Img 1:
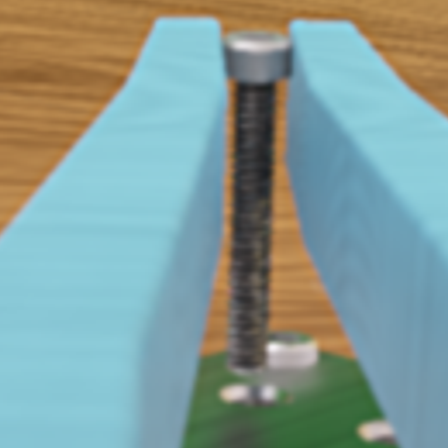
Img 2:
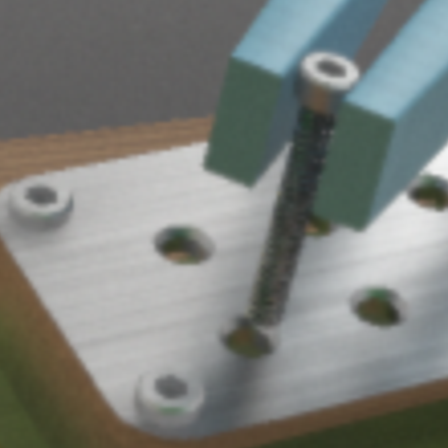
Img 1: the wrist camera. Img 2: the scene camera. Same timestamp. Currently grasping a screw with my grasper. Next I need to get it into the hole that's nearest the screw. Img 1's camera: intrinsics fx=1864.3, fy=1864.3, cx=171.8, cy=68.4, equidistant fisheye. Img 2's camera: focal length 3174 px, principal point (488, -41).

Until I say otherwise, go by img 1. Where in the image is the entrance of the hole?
(256, 395)

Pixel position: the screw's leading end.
(246, 366)

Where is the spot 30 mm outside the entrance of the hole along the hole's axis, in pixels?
(276, 62)

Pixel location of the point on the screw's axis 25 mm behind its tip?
(255, 93)

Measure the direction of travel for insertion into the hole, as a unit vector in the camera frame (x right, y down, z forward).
[-0.05, 0.99, 0.11]

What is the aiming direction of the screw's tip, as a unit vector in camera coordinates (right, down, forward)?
[-0.02, 0.98, 0.21]

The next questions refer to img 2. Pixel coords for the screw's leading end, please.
(263, 318)

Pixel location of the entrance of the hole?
(249, 336)

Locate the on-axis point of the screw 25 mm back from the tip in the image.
(319, 111)

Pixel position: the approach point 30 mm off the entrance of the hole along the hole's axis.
(295, 99)

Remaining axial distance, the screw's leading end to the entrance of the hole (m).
0.0027 m

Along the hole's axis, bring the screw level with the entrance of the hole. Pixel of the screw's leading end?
(259, 338)

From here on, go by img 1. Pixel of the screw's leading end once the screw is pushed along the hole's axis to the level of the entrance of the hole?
(245, 395)

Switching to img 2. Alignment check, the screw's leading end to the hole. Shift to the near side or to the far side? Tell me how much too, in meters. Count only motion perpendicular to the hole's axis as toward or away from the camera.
far side, 0.0001 m

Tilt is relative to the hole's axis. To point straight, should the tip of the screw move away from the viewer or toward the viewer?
away

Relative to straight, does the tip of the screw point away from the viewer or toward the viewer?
toward

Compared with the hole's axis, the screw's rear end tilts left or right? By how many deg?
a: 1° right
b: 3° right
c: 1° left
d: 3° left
b

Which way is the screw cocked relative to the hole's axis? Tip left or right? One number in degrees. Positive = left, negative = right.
3

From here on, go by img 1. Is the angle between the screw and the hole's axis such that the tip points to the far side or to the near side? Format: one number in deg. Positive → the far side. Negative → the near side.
6

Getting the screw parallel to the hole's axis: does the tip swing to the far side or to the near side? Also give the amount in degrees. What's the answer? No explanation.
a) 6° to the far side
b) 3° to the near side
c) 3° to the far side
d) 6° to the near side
d
